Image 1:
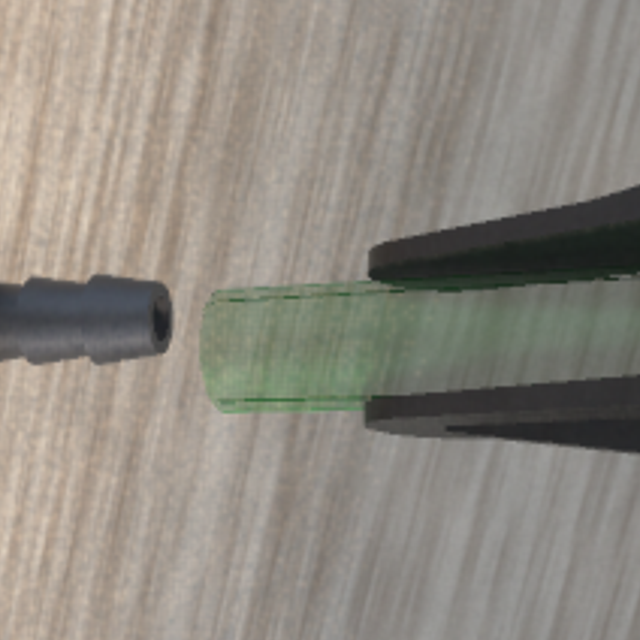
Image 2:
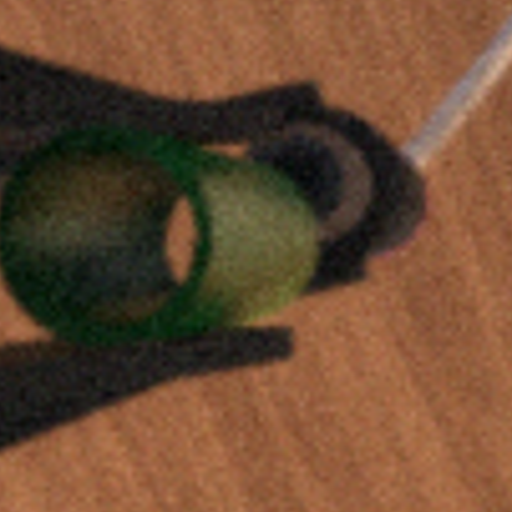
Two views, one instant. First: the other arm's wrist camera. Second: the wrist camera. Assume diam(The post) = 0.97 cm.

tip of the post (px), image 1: (160, 318)
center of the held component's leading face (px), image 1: (221, 351)
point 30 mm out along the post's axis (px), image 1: (458, 311)
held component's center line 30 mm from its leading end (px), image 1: (538, 338)
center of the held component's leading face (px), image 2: (235, 242)
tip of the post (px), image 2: (295, 182)
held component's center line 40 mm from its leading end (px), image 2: (129, 237)
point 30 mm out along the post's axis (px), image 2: (261, 174)
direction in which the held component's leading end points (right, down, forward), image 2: [0.09, -0.02, 1.00]
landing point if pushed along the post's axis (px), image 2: (245, 241)
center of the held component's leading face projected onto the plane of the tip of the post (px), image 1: (145, 352)
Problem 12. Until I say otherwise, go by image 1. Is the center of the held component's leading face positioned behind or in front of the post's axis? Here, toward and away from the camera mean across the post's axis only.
in front
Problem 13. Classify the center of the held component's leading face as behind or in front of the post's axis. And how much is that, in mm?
in front, 4.8 mm
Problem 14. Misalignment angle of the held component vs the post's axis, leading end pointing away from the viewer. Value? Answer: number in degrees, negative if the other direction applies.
+3
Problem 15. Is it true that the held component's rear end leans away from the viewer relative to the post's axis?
no
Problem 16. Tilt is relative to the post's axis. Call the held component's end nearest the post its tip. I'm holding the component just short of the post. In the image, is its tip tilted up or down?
Down
